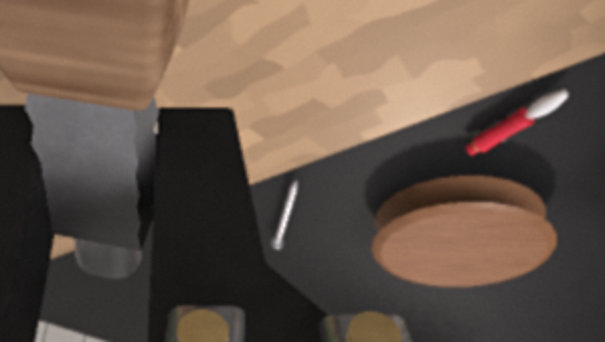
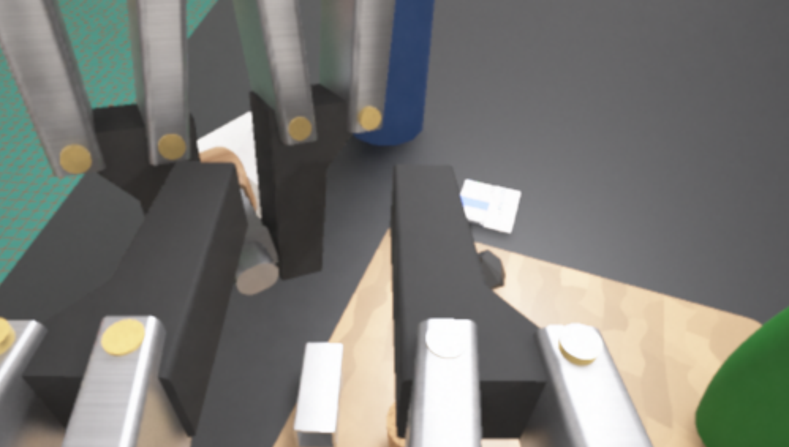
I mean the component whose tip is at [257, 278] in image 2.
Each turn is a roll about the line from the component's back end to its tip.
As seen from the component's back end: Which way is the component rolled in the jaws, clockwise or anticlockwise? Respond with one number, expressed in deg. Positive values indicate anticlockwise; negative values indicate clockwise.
-13
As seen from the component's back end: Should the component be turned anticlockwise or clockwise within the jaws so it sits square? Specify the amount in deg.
Anticlockwise, 13°
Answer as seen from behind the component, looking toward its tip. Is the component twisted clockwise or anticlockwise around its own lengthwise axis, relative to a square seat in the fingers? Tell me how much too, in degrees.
Clockwise, 13°
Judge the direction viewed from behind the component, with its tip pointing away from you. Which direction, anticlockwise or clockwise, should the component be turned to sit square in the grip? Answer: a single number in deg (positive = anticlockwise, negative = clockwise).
13
